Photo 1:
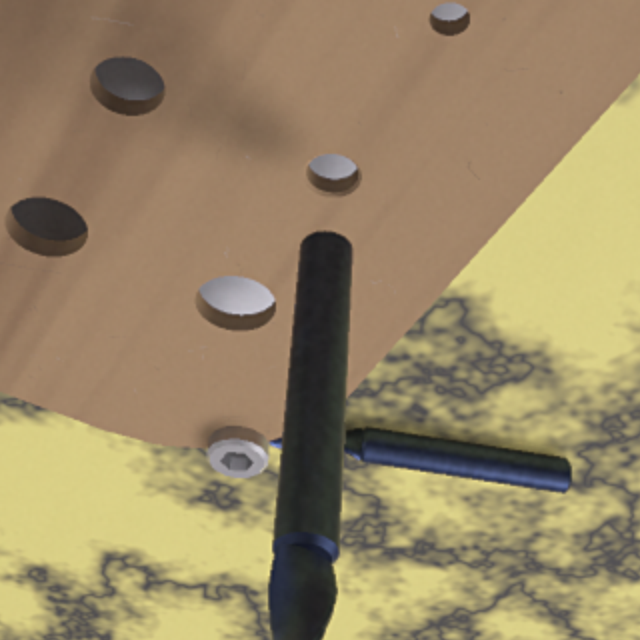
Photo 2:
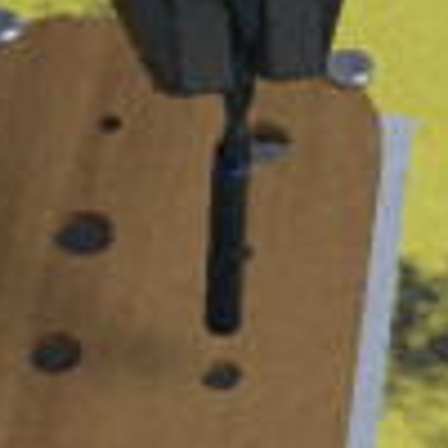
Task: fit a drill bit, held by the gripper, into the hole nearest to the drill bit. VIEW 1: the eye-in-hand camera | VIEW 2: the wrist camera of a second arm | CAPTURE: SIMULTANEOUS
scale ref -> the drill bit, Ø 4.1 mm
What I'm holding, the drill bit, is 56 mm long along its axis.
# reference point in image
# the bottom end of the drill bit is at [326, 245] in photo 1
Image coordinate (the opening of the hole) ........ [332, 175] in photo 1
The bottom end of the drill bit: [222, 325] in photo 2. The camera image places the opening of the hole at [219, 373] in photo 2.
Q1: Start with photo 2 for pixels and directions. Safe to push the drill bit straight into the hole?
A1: Yes. It's lined up and straight, so guide it straight in.
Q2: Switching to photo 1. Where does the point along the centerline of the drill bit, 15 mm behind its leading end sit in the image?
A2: [315, 412]
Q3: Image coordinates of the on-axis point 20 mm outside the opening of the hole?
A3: [318, 378]
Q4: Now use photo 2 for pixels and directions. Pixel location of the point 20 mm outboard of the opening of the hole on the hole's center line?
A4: [227, 247]
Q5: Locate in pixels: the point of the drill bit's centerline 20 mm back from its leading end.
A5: [229, 195]
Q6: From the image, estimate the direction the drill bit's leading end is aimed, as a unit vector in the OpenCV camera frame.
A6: [-0.04, 0.80, 0.60]
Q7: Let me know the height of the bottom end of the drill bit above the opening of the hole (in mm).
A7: 7.8 mm
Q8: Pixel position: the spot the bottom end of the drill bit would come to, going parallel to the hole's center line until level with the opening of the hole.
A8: [219, 373]
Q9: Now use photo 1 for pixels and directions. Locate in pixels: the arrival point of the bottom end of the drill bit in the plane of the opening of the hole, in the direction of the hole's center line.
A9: [331, 175]
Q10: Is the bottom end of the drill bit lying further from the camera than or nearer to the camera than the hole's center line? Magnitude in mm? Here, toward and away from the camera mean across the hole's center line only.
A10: nearer, 0.1 mm
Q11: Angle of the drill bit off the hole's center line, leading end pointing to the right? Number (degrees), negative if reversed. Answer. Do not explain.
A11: 0
